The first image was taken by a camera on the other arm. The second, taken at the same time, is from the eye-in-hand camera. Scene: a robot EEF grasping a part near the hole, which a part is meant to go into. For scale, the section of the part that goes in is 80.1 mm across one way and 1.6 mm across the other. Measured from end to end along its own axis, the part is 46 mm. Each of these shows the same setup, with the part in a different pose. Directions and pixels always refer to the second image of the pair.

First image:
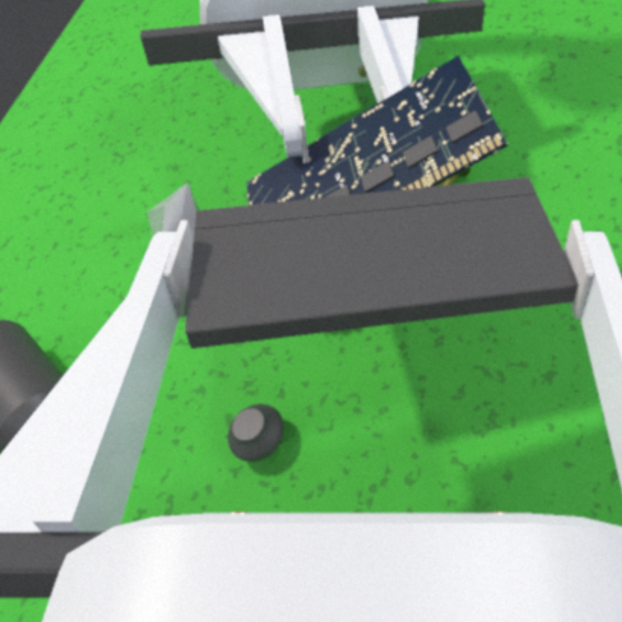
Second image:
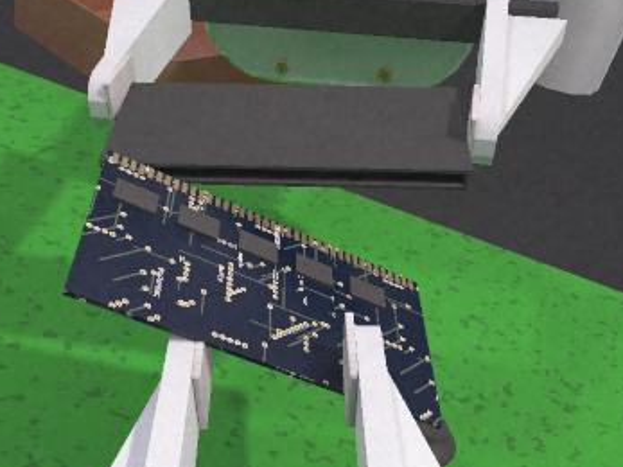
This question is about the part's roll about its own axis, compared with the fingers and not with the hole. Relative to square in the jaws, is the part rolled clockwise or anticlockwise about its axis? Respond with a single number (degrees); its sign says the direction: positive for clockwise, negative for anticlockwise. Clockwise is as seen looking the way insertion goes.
+29
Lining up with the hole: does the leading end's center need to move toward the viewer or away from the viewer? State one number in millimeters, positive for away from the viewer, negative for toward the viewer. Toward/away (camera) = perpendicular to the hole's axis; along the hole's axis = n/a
-10.2
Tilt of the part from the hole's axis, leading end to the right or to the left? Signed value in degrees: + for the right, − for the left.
-3
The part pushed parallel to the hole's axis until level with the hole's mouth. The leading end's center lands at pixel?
(273, 211)
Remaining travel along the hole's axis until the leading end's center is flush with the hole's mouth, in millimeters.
4.2 mm

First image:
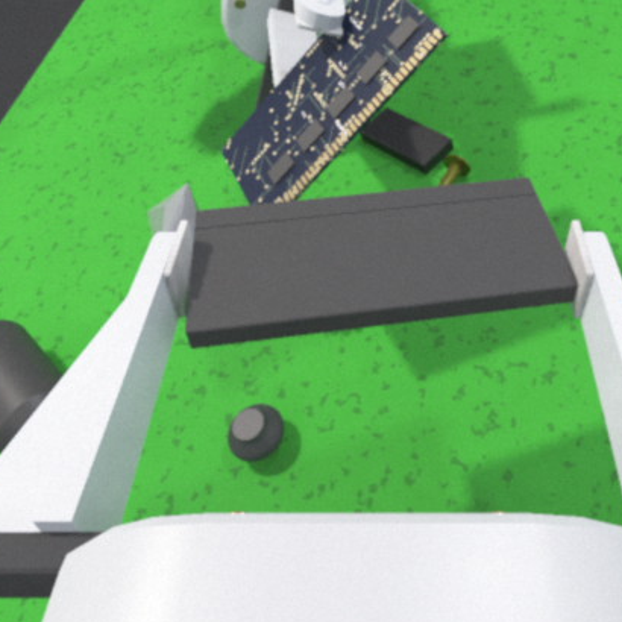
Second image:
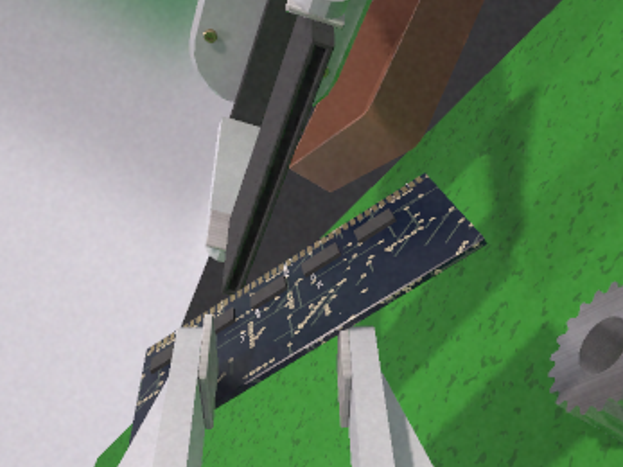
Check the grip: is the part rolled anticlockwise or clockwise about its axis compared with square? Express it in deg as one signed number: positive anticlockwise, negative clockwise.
+32
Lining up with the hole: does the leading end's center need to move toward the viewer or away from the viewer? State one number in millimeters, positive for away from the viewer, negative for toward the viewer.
-0.8
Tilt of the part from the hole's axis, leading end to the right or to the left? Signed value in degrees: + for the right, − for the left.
-4
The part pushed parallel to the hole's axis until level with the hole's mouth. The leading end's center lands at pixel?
(284, 188)
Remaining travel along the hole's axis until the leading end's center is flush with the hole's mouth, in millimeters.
33.4 mm

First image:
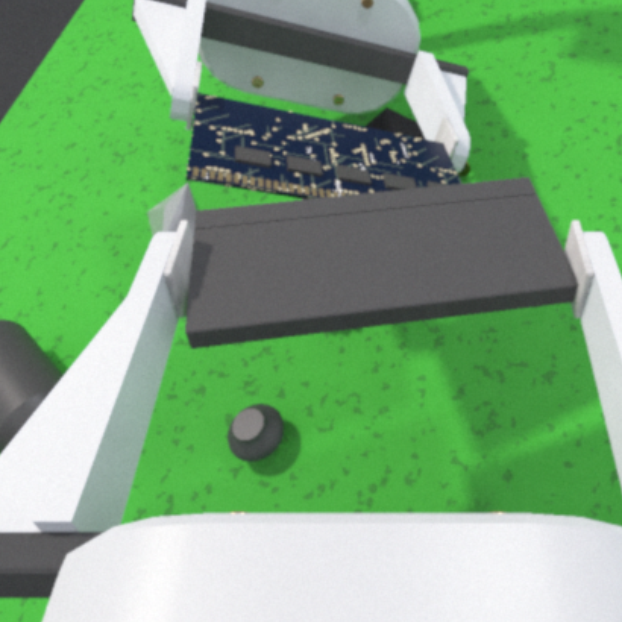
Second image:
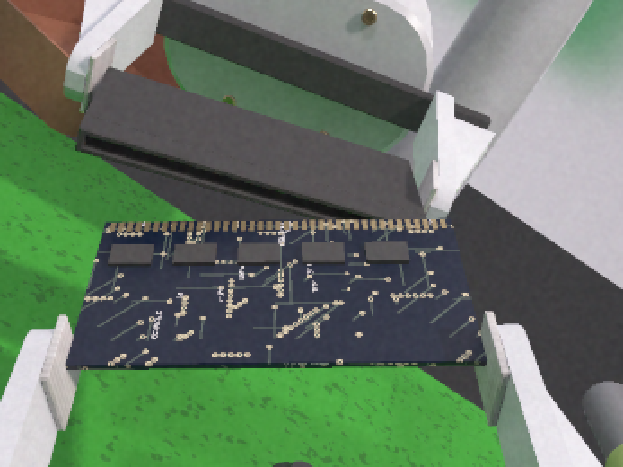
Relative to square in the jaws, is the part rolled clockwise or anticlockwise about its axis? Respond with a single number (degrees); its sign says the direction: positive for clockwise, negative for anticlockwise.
0
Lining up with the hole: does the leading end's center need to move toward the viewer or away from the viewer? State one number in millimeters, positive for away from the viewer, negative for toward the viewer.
-5.4
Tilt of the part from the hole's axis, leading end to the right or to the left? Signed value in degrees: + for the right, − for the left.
0
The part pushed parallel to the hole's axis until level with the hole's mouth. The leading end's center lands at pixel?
(278, 213)
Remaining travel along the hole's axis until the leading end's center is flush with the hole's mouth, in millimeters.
4.3 mm

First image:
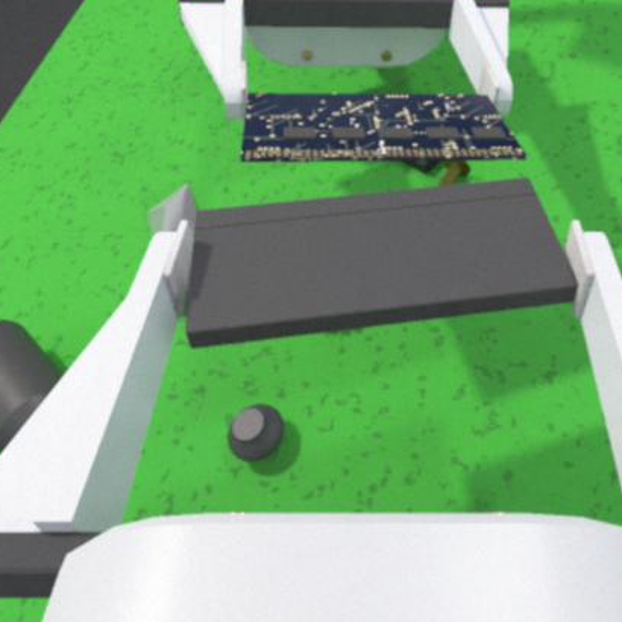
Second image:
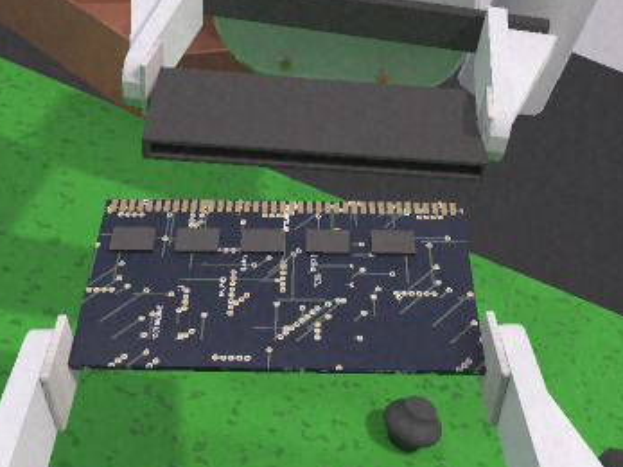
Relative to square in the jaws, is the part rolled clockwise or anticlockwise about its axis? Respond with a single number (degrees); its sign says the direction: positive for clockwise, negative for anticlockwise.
0
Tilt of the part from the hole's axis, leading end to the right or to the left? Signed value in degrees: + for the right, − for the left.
+2
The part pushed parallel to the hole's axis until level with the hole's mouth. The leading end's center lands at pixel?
(283, 161)
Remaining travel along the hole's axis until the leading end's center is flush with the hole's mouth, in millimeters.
17.5 mm
